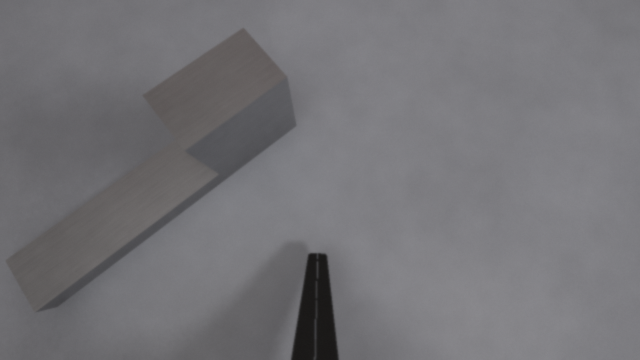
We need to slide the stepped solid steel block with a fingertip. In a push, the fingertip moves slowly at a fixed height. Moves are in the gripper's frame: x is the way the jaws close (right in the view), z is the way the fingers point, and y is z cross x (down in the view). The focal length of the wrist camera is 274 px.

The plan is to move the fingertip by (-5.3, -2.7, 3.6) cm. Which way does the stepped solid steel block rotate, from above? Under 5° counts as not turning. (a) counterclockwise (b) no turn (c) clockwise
b

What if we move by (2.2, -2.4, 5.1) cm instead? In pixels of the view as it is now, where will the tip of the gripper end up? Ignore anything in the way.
(361, 152)

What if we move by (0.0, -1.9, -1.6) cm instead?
(317, 266)
